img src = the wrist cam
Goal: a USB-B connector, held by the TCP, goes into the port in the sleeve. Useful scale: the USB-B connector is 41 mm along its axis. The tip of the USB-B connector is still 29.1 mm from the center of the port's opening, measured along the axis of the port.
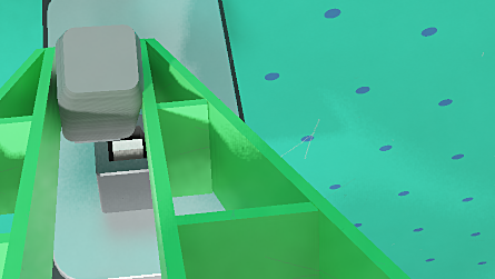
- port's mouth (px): (127, 143)
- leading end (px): (96, 121)
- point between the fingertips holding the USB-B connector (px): (98, 73)
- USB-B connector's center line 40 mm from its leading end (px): (100, 61)
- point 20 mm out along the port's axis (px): (124, 95)
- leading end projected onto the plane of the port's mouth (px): (105, 189)
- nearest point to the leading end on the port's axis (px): (122, 71)
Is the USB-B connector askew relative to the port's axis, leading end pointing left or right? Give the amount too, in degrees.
left, 3°
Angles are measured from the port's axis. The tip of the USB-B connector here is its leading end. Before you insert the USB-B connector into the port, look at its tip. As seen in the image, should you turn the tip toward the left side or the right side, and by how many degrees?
The right side, 3 degrees
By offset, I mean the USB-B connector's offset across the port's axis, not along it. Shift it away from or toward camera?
Away
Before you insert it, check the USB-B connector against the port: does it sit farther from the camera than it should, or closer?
Closer
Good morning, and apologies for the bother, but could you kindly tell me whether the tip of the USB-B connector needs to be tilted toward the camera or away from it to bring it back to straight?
Toward
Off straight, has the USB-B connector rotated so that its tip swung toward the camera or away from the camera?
Away from the camera
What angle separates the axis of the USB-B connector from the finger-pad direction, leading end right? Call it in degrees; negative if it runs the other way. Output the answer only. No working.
-4
